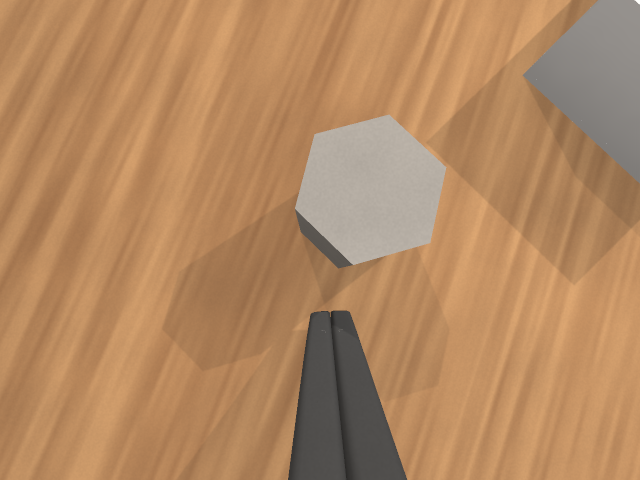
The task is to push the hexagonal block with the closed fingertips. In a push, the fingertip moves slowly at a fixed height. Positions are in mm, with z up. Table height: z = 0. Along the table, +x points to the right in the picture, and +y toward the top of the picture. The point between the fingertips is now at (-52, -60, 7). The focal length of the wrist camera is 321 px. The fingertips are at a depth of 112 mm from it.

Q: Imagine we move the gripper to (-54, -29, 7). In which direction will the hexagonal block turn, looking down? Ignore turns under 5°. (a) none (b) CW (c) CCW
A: b
